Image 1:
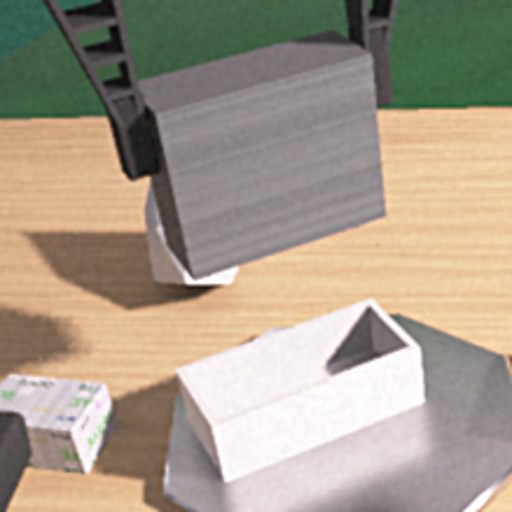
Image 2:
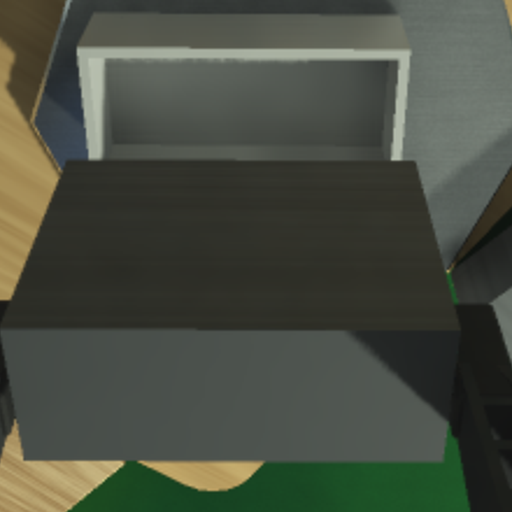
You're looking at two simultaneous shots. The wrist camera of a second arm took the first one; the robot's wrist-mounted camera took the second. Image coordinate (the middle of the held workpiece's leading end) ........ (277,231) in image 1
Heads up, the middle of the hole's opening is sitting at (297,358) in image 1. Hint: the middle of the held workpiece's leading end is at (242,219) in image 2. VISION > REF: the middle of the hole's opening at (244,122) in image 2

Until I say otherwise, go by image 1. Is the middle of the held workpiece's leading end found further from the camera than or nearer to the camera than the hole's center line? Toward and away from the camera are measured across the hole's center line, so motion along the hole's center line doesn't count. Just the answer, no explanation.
Further
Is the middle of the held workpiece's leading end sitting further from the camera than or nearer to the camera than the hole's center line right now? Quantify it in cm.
0.2 cm further
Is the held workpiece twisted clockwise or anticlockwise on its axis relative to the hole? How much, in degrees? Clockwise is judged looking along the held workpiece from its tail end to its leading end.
0.0°
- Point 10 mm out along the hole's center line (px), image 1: (292,332)
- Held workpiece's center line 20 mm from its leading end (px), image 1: (266,167)
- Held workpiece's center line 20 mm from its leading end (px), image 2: (238,283)
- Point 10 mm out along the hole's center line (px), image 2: (243,143)
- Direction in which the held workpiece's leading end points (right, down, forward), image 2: [0.00, -0.55, 0.83]
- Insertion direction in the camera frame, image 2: [0.00, -0.55, 0.83]
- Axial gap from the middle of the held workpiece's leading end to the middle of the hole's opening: 4.4 cm
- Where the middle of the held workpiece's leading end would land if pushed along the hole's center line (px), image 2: (248,114)
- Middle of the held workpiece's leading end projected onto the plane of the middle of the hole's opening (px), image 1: (297,354)
